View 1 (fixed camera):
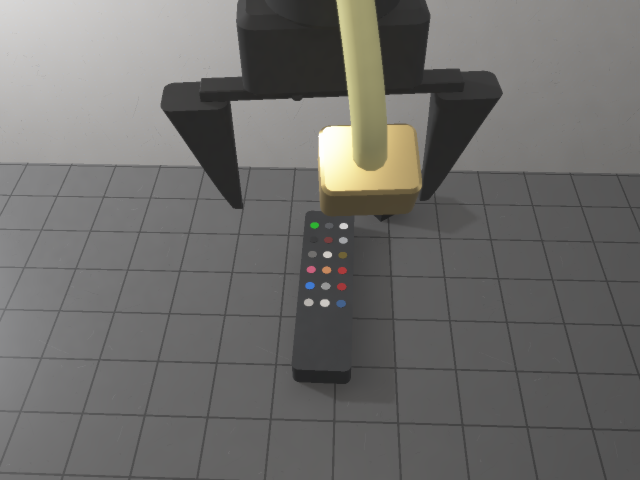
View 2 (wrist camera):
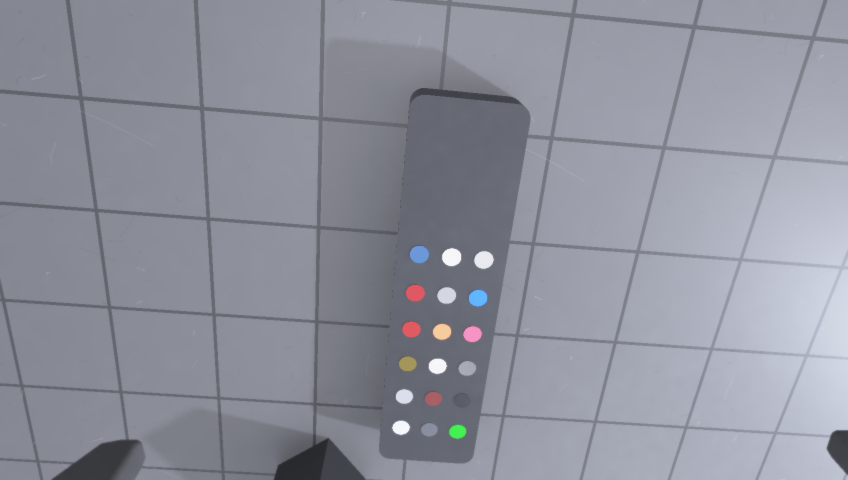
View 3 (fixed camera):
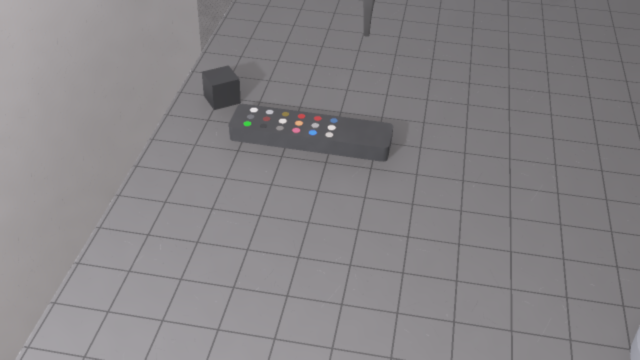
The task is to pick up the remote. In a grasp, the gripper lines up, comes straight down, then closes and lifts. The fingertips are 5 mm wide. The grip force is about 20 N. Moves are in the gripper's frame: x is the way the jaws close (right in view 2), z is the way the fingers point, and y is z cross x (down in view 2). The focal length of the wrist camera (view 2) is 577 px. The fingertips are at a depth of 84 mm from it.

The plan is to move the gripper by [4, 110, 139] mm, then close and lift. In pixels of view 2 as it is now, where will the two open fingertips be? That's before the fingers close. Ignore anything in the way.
[338, 419] and [564, 416]

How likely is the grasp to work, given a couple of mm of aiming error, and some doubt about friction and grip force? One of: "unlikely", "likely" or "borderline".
likely

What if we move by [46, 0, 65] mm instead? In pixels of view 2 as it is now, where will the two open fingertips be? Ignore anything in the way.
[440, 261] and [837, 256]
